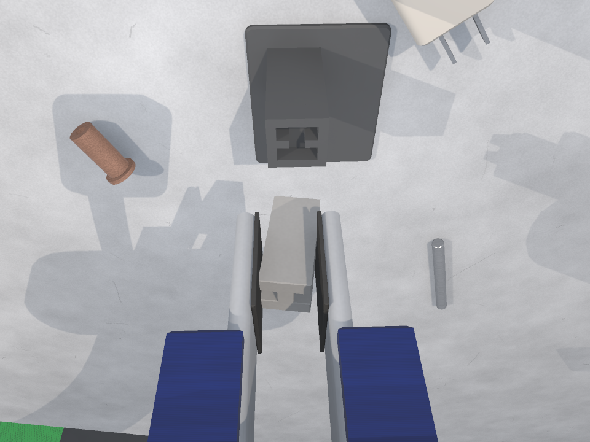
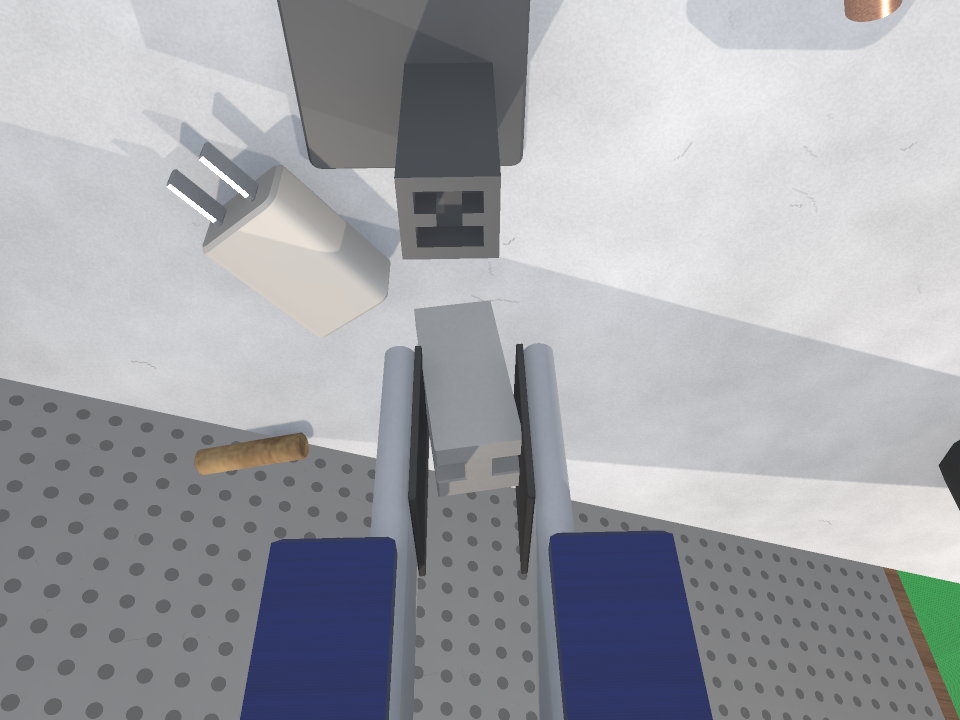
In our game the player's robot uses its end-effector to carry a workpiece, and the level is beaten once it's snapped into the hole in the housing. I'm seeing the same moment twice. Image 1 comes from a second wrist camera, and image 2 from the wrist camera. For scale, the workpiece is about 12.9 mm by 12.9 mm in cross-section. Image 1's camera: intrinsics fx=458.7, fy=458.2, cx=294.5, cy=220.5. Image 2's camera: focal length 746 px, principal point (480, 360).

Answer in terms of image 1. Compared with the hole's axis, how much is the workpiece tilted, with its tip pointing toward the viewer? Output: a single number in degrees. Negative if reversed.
-0.4
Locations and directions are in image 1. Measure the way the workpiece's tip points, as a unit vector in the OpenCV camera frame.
[0.11, -0.75, 0.66]
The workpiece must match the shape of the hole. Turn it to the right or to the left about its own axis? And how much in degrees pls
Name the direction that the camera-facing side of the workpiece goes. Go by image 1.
0.0°
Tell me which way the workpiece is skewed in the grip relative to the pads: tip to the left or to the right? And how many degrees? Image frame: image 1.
7.7° right
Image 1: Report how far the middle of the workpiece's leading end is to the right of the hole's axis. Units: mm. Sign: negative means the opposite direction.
-0.8
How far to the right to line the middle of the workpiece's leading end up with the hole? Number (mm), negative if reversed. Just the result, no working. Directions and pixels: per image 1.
0.8
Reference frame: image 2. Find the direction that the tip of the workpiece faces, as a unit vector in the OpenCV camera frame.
[-0.16, -0.74, 0.65]
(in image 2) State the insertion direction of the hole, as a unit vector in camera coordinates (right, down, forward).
[-0.02, -0.75, 0.66]
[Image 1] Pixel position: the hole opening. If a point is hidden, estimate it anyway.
(297, 144)
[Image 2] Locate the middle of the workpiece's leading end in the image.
(453, 330)
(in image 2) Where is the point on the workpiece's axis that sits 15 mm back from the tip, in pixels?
(465, 396)
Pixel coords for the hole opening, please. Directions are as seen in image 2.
(449, 220)
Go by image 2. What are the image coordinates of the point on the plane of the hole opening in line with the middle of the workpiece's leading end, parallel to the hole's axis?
(453, 219)
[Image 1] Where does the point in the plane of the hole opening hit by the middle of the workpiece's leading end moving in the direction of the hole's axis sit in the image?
(294, 144)
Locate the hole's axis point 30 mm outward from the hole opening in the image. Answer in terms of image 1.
(300, 210)
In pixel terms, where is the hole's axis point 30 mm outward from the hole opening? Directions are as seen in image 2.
(448, 327)
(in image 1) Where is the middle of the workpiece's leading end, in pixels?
(297, 212)
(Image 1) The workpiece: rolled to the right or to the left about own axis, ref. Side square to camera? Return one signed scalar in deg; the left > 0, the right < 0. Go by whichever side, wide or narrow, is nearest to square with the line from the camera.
5.5
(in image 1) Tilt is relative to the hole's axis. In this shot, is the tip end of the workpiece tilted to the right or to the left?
It's tilted to the right.
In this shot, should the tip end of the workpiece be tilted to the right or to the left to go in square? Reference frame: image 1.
It should be tilted to the left.
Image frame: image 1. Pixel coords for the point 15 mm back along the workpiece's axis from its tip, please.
(291, 253)
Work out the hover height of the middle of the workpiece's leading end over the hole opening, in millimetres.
30.8
